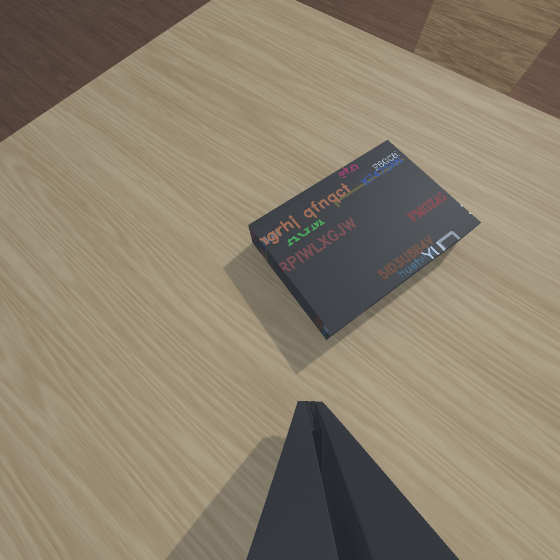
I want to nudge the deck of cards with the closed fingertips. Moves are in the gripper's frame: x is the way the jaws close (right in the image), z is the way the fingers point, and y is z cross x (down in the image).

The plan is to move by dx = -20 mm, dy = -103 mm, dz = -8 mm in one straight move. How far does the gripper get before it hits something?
All the way
